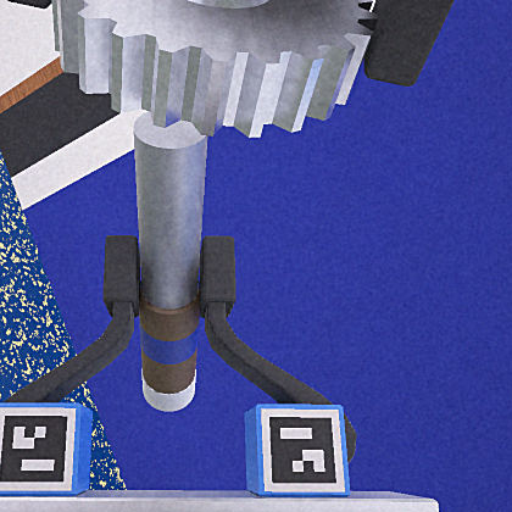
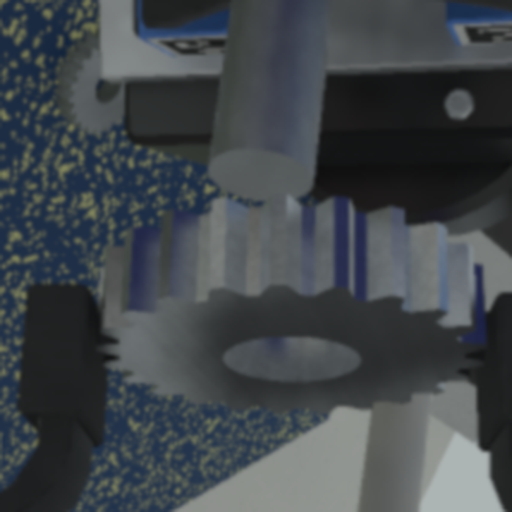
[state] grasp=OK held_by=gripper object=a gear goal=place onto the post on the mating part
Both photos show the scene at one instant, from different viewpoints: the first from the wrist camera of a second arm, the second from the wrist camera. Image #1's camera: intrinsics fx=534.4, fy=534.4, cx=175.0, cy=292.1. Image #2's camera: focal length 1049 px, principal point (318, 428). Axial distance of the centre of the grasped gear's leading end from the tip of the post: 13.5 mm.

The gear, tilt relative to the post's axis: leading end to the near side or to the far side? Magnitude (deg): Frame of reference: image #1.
1 degree to the far side
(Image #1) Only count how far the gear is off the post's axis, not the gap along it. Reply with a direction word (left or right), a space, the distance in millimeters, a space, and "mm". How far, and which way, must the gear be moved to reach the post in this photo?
left 5 mm
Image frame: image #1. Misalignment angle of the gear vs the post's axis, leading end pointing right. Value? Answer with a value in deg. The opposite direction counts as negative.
-5
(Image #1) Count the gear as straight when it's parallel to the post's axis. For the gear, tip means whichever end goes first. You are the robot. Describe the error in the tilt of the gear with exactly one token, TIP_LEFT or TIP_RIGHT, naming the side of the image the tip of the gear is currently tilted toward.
TIP_LEFT
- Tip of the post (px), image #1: (170, 127)
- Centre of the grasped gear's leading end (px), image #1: (206, 51)
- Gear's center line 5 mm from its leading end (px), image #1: (211, 17)
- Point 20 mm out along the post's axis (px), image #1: (171, 2)
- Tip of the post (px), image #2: (260, 176)
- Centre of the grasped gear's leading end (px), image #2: (293, 284)
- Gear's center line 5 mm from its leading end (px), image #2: (292, 324)
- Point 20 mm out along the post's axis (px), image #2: (241, 331)
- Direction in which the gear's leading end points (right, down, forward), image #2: [0.01, -0.96, 0.26]
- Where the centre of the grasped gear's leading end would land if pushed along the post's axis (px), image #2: (305, 181)
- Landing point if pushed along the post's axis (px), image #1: (201, 131)
